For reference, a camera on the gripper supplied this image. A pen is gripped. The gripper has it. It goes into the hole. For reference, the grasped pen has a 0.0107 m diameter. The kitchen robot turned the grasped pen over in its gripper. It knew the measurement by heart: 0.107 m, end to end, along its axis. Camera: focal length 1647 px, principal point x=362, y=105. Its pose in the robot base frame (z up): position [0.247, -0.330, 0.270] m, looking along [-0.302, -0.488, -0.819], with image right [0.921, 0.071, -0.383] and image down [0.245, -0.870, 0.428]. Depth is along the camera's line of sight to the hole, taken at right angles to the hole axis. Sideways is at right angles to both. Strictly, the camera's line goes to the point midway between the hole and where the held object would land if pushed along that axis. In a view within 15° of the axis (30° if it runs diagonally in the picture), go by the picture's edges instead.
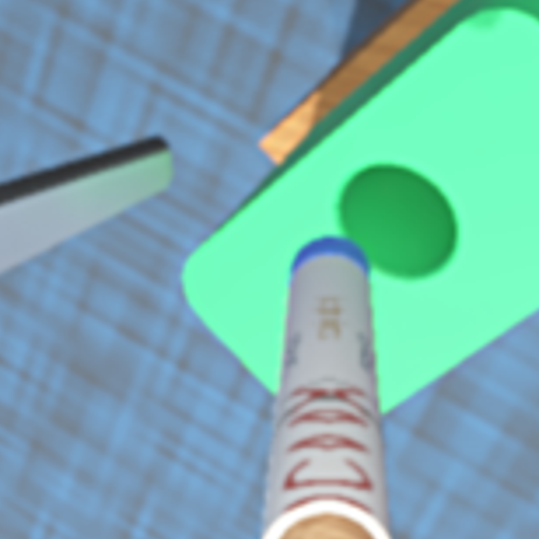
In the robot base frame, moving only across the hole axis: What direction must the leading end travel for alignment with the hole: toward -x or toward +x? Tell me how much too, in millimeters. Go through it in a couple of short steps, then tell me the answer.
Move to the right ≈ 3.0 mm, along [0.90, -0.45, 0.00]
Move further from the camera ≈ 5.1 mm, along [-0.45, -0.90, 0.00]
x: 3.0 × 0.9 + 5.1 × -0.45 = 0.4 mm
Final answer: +x, 0.4 mm
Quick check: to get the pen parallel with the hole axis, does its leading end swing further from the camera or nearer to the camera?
nearer
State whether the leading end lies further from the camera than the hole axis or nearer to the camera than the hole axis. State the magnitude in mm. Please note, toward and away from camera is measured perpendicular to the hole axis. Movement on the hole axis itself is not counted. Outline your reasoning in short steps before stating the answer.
Leading end at x=329, y=272, hole at x=396, y=222
Gap along the axis ≈ 23.9 mm
Pushed straight in, it lands at x=396, y=186
Its miss has a component of 28.8 px nearer to the camera
Scale that way ≈ 5.61 px/mm
Offset = 28.8 / 5.61 = 5.1 mm
Final answer: nearer, 5.1 mm
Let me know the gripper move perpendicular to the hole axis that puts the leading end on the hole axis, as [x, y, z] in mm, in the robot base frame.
[0.4, -5.9, 0.0]
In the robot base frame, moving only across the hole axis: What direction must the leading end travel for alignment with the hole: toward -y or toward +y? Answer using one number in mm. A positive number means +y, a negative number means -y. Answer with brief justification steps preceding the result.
Move to the right ≈ 3.0 mm, along [0.90, -0.45, 0.00]
Move further from the camera ≈ 5.1 mm, along [-0.45, -0.90, 0.00]
y: 3.0 × -0.45 + 5.1 × -0.9 = -5.9 mm
Final answer: -5.9
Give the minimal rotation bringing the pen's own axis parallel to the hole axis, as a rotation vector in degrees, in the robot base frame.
[19, -21, 0]
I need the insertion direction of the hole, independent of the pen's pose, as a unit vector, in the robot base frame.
[0.00, 0.00, -1.00]
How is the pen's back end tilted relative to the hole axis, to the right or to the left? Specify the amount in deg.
right, 10 degrees
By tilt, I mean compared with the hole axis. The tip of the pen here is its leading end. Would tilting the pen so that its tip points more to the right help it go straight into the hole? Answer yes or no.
yes
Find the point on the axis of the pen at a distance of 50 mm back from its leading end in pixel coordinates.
x=328, y=411
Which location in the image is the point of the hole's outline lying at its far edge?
x=365, y=261
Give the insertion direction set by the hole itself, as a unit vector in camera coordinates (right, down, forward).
[0.38, -0.43, 0.82]
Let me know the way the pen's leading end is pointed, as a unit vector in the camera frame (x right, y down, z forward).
[-0.02, -0.18, 0.98]
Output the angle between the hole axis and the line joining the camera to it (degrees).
37 degrees
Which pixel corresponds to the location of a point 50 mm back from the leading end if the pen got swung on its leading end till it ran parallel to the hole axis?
x=140, y=515
